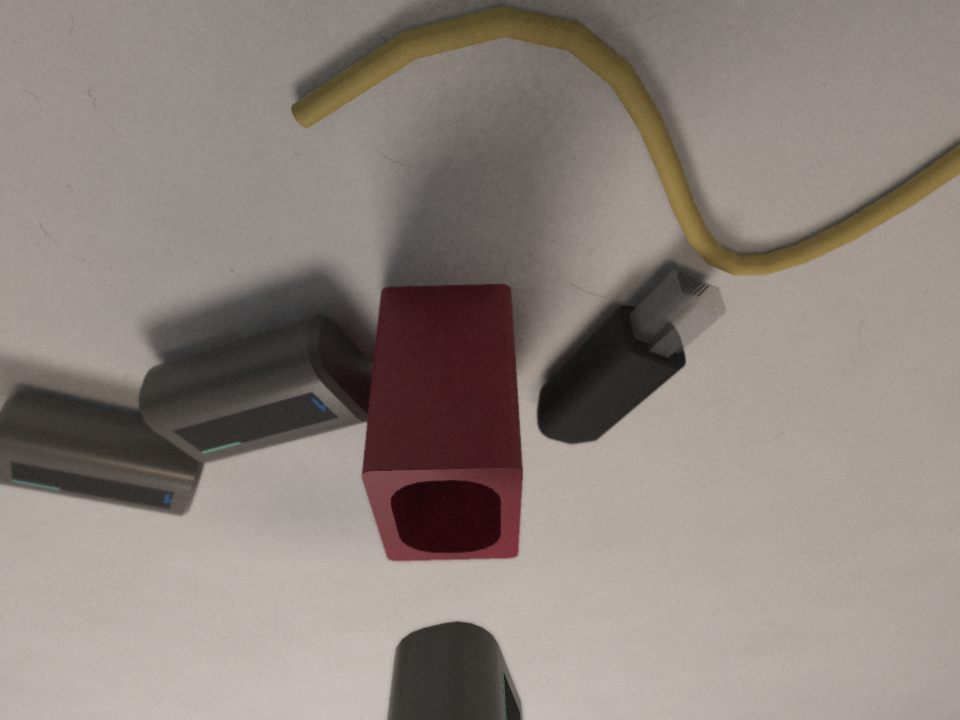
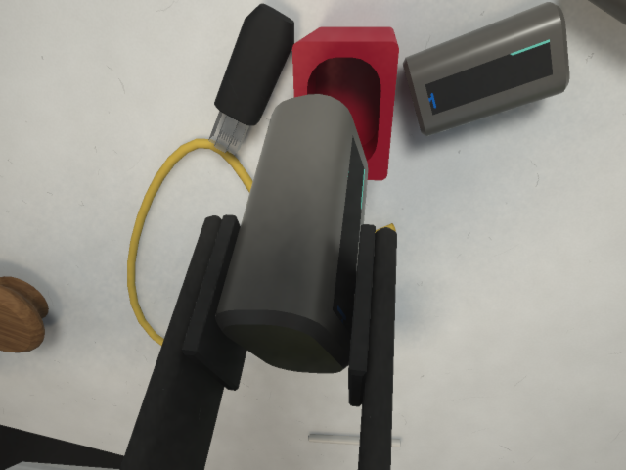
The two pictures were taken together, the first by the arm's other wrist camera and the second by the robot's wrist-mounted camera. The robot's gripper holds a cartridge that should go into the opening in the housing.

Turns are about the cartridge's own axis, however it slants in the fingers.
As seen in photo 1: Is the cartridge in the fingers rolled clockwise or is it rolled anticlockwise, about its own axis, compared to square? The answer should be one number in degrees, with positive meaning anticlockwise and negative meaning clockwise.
15
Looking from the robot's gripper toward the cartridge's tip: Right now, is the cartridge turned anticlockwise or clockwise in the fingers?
anticlockwise
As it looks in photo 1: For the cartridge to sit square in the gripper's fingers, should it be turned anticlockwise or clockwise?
clockwise
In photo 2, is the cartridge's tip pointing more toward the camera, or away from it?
away
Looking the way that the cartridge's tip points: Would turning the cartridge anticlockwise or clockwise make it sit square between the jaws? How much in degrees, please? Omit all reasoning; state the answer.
15° clockwise
